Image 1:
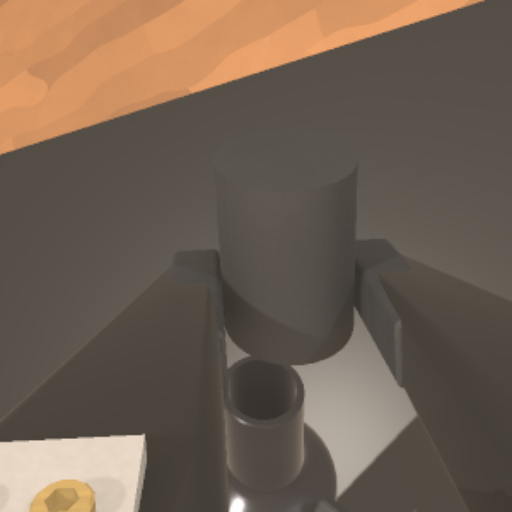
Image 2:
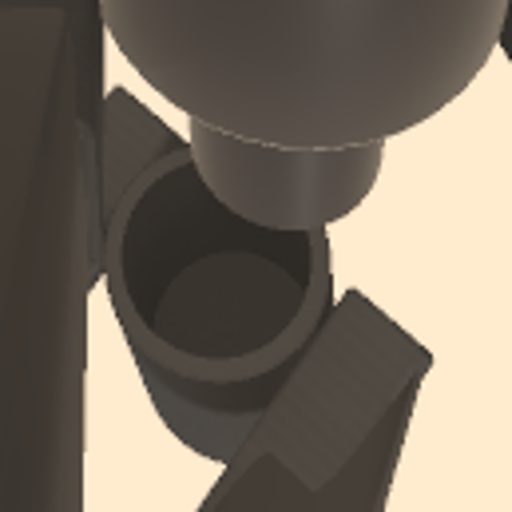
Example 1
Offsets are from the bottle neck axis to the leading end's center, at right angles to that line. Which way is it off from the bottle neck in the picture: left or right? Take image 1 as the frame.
Right

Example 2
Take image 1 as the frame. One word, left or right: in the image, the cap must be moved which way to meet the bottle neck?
left

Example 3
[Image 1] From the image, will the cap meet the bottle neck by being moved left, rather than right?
Yes

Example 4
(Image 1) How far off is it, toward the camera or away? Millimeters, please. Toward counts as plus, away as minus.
+3.4 mm

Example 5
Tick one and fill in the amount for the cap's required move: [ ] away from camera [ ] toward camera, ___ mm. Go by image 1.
Away from camera, 3.4 mm

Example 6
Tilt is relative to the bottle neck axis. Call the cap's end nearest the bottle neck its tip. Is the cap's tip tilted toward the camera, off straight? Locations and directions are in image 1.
Yes.
